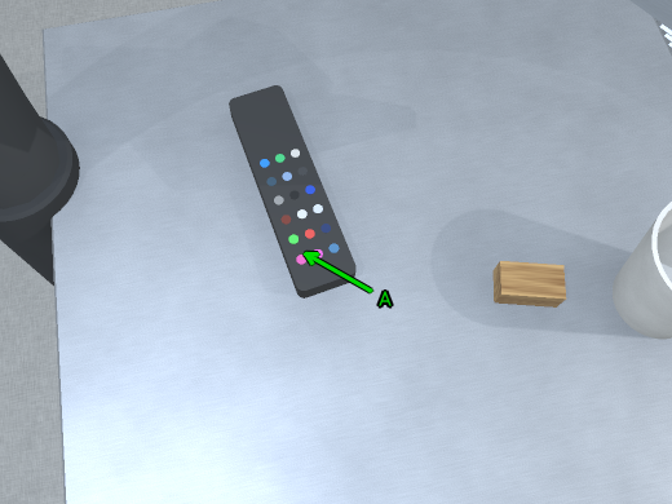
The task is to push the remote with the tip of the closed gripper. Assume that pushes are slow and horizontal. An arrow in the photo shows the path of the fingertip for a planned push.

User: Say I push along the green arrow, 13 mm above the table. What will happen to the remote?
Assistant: It slides, and turns clockwise by about 10° (seen from above).
